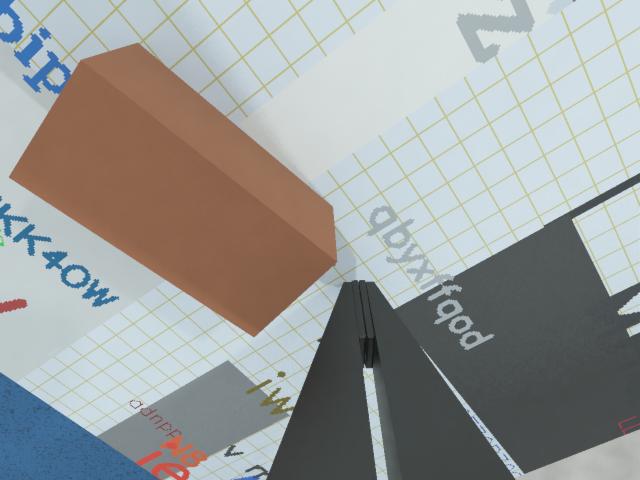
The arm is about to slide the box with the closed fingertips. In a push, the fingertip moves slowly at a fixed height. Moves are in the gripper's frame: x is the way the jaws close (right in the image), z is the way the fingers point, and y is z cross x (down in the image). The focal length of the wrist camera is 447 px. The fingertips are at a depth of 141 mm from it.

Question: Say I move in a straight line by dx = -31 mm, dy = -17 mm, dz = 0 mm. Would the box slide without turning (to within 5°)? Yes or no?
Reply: No
